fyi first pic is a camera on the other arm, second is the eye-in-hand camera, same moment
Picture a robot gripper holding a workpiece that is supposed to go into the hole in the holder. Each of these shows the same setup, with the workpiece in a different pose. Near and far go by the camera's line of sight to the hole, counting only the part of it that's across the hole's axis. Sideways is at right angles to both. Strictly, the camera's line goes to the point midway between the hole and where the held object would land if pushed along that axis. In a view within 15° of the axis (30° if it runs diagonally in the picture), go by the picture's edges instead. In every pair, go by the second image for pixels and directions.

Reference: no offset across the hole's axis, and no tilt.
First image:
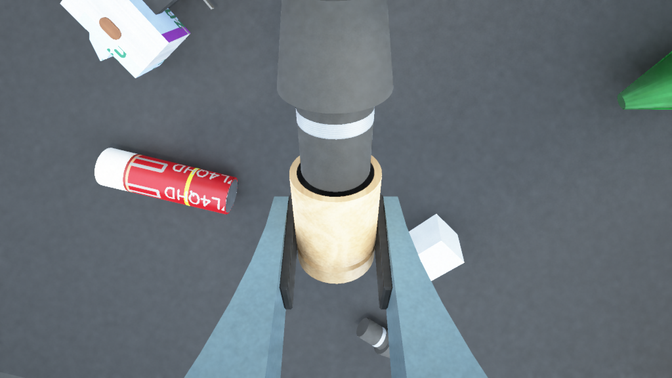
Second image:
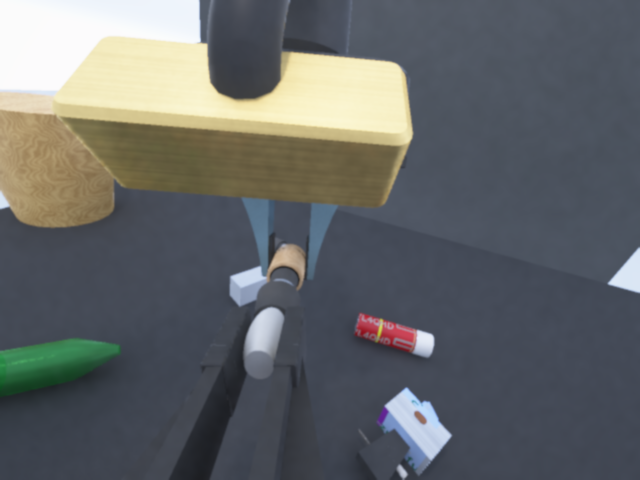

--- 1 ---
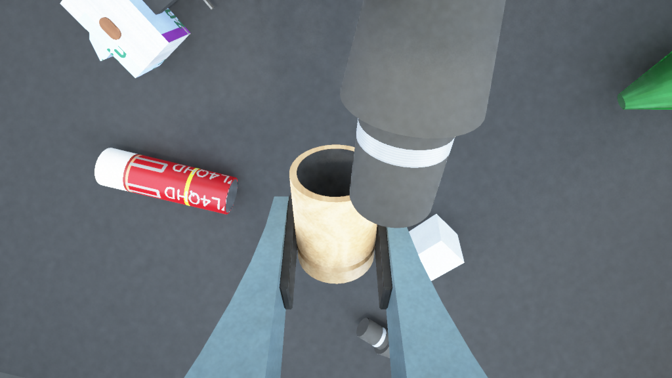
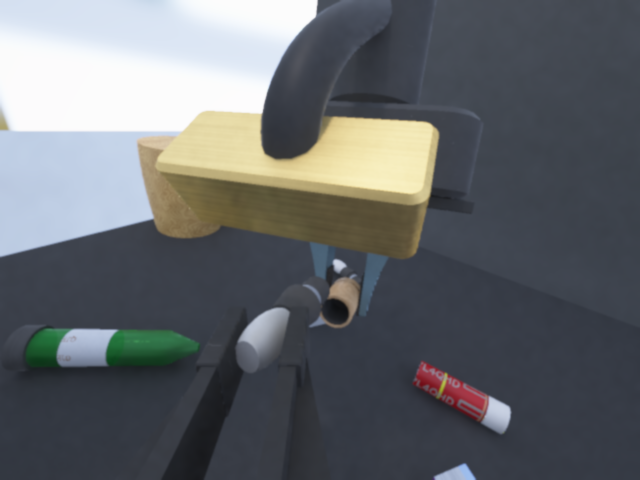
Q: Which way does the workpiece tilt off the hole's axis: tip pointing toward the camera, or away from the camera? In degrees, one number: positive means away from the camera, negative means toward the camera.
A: -2
